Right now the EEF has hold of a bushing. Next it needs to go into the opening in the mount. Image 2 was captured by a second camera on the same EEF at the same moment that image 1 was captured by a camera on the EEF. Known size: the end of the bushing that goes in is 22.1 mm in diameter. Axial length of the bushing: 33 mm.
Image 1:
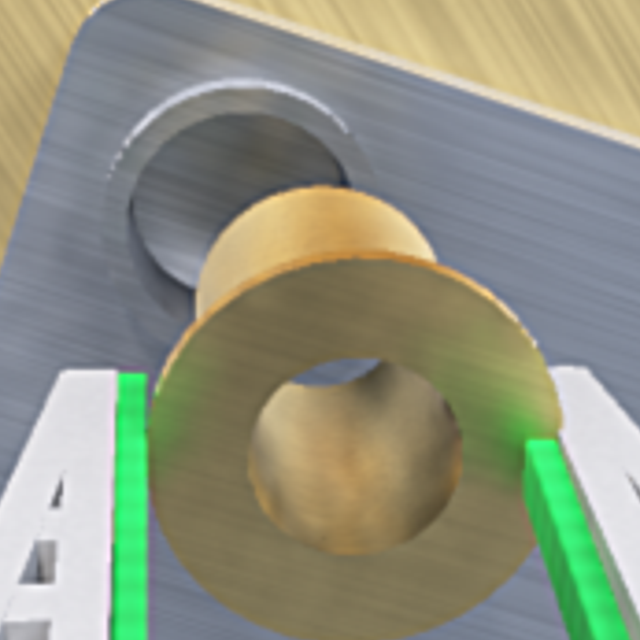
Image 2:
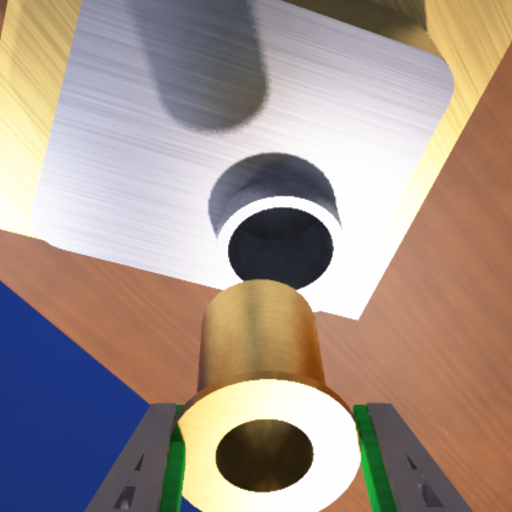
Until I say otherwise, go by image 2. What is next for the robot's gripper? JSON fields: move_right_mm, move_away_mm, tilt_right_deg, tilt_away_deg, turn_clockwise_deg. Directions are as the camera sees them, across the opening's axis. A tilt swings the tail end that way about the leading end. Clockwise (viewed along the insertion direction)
{"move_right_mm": 5.6, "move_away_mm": 2.5, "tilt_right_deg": 0, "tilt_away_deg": 6, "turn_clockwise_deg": 0}
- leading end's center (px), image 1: (319, 307)
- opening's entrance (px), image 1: (242, 228)
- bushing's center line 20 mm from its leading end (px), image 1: (339, 391)
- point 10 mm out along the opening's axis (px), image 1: (246, 246)
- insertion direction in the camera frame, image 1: [-0.01, -0.19, 0.98]
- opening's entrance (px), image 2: (280, 251)
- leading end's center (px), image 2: (258, 327)
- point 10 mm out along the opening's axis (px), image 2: (283, 279)
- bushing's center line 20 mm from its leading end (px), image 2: (262, 399)
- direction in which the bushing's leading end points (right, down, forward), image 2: [-0.05, -0.42, 0.91]
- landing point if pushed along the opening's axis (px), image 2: (255, 244)
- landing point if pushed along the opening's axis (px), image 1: (298, 247)
